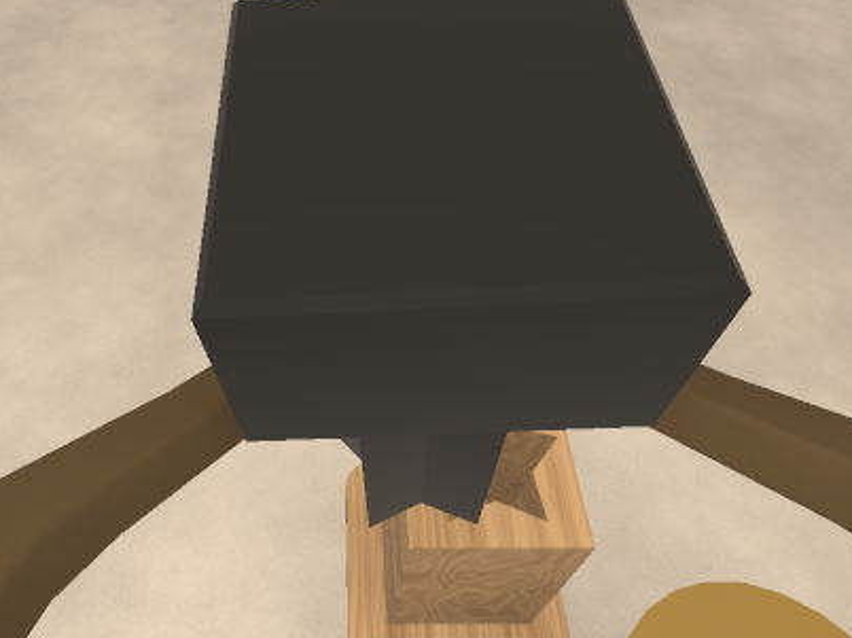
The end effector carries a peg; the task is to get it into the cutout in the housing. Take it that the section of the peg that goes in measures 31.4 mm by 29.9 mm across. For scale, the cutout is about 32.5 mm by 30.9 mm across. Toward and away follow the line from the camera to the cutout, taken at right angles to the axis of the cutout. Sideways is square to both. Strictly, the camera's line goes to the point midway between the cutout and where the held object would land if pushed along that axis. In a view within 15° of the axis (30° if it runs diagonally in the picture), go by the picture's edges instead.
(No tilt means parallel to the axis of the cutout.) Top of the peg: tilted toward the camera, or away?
Toward
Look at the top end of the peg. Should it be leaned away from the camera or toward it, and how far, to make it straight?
Away from the camera, 7 degrees
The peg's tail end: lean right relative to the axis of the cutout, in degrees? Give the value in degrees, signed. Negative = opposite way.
-3
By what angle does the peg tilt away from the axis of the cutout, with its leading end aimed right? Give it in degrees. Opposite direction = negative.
3
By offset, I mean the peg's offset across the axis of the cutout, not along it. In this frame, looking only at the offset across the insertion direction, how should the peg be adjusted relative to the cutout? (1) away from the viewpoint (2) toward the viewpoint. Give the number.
1
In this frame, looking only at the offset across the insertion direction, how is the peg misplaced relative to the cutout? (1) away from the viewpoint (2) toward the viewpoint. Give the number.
2
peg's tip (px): (417, 455)
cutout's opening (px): (488, 458)
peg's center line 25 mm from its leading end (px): (421, 397)
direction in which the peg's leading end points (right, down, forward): [0.07, 0.57, 0.82]
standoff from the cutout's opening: 0.0138 m
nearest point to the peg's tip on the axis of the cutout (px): (501, 426)
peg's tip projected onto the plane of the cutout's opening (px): (409, 487)
